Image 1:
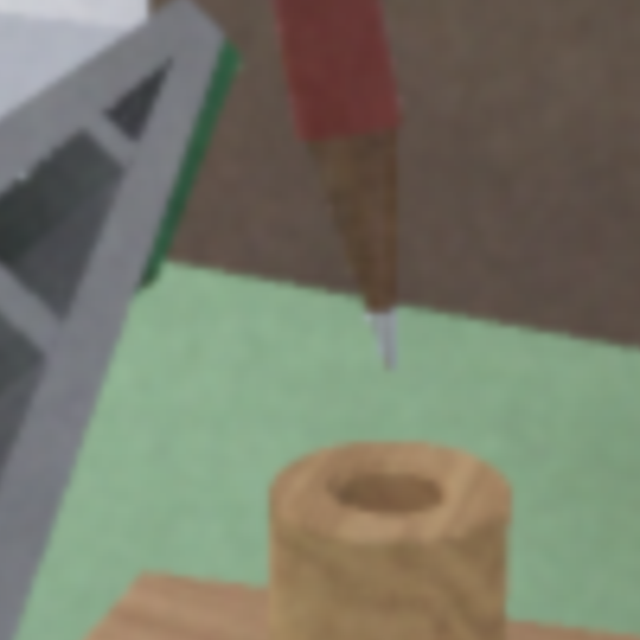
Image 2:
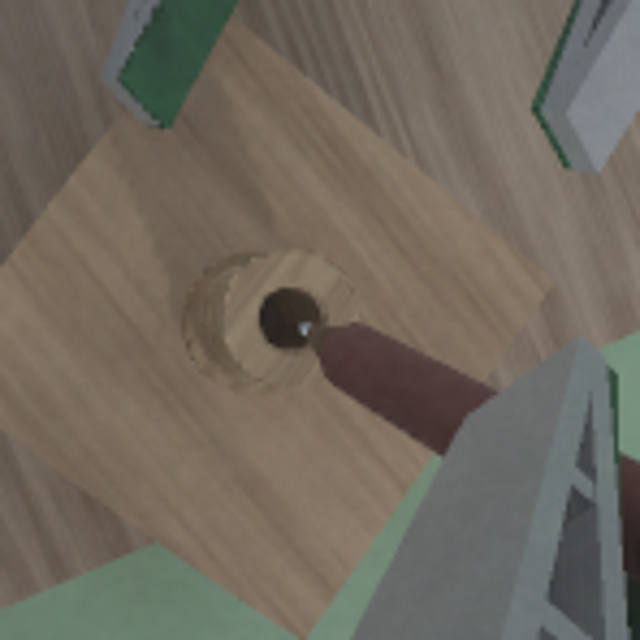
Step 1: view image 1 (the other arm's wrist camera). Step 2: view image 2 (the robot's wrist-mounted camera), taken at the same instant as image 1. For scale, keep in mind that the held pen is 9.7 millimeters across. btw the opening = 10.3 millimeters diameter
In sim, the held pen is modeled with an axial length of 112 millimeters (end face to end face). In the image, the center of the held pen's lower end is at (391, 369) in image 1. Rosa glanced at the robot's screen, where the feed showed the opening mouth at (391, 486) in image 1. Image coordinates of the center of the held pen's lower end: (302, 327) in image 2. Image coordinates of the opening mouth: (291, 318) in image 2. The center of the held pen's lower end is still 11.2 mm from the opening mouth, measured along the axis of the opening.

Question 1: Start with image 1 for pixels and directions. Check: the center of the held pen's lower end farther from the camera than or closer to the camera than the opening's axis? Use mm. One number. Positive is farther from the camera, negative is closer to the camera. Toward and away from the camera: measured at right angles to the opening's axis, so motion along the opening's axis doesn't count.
+1.6

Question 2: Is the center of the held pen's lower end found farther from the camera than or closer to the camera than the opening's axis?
farther

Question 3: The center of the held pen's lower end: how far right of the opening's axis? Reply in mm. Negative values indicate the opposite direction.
-0.2

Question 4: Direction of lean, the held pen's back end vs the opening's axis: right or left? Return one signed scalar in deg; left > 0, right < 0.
+11

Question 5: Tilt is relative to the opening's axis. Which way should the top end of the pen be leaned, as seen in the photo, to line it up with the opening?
Right

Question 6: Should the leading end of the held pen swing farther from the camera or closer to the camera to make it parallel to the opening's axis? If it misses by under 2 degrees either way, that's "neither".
farther
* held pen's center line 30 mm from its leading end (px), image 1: (334, 45)
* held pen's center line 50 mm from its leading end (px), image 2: (436, 405)
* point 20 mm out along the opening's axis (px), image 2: (318, 315)
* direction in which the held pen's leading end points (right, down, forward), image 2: [-0.51, -0.19, 0.84]
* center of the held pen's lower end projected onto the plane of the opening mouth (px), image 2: (288, 328)
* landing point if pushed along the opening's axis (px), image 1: (389, 479)

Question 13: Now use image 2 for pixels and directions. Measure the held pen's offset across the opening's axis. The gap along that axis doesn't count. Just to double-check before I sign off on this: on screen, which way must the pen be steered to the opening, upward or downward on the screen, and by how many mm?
Upward, 1.6 mm

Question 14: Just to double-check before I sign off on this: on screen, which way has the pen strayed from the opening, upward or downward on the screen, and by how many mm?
Downward, 1.6 mm
